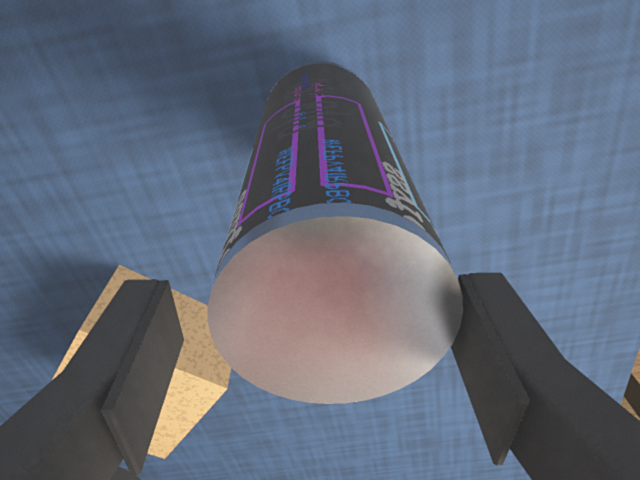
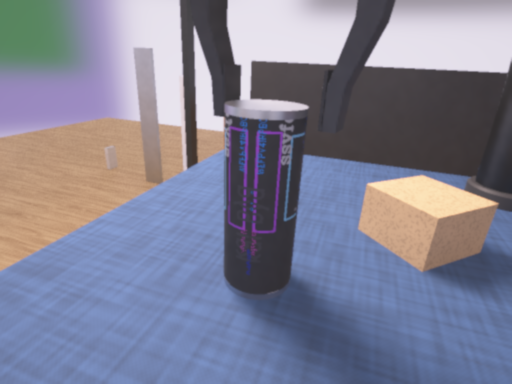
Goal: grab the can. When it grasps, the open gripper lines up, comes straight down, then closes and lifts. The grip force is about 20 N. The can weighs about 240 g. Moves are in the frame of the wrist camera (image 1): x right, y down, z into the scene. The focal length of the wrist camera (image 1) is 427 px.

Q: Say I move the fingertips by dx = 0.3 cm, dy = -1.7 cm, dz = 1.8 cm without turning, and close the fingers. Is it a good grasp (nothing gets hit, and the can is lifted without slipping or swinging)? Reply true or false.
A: true

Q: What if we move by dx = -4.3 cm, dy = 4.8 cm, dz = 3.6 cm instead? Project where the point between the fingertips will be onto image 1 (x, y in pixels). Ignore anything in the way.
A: (182, 440)

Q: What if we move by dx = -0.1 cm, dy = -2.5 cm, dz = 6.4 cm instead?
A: (313, 217)

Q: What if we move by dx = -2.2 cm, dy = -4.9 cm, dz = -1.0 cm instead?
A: (209, 84)
